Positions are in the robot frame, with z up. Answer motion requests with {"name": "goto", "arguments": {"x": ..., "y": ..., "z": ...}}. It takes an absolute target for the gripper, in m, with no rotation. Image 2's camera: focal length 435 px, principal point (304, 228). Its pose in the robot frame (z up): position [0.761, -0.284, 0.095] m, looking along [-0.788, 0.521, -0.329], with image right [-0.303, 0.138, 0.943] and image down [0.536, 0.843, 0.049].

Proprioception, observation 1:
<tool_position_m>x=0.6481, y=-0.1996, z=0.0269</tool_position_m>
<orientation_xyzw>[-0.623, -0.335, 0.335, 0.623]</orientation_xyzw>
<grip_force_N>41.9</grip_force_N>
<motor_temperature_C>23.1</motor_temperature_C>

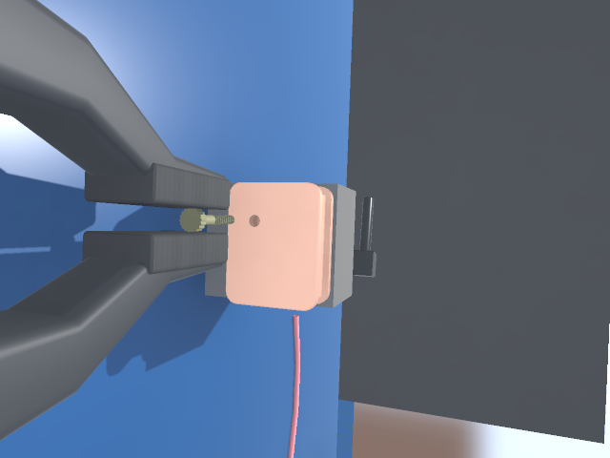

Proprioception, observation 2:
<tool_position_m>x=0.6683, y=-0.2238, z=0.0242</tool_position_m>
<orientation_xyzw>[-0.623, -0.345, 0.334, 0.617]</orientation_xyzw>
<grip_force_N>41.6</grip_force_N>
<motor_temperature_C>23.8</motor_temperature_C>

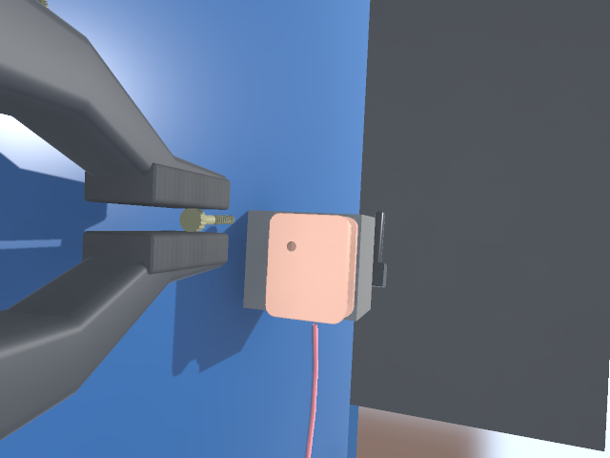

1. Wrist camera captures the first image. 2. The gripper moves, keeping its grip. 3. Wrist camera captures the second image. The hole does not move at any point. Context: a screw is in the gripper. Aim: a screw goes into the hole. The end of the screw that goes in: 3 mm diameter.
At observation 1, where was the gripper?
x=0.6481, y=-0.1996, z=0.0269

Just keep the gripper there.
{"name": "goto", "arguments": {"x": 0.6683, "y": -0.2238, "z": 0.0242}}
